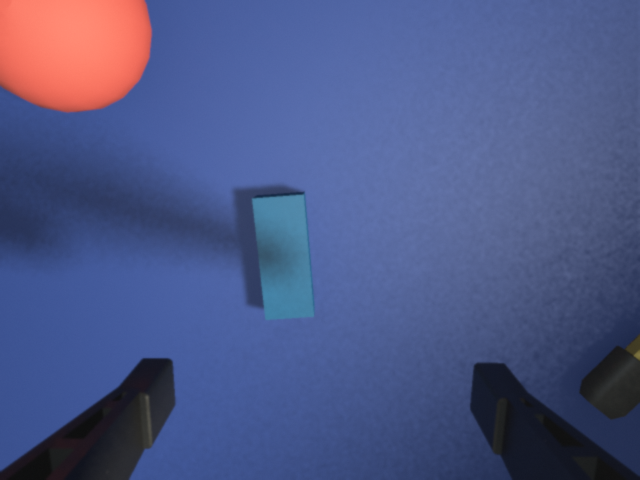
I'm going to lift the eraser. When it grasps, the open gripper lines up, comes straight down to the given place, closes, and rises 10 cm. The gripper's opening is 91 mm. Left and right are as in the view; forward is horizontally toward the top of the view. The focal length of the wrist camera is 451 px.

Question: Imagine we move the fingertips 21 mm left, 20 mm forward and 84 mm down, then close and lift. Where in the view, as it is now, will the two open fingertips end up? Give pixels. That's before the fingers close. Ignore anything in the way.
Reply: (186, 253) and (375, 255)

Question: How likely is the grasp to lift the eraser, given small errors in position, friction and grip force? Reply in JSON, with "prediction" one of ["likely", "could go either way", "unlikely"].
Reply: {"prediction": "could go either way"}

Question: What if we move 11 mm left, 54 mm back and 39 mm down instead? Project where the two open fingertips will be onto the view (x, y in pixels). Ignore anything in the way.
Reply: (187, 451) and (405, 454)

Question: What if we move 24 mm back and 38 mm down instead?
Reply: (209, 386) and (436, 389)

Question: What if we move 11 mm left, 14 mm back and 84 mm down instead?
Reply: (210, 319) and (393, 322)

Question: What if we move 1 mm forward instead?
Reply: (176, 381) and (472, 385)

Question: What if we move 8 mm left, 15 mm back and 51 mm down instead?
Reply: (198, 352) and (412, 355)

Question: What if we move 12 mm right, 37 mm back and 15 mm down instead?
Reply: (229, 455) and (483, 459)

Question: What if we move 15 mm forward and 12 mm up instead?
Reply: (157, 355) and (488, 360)
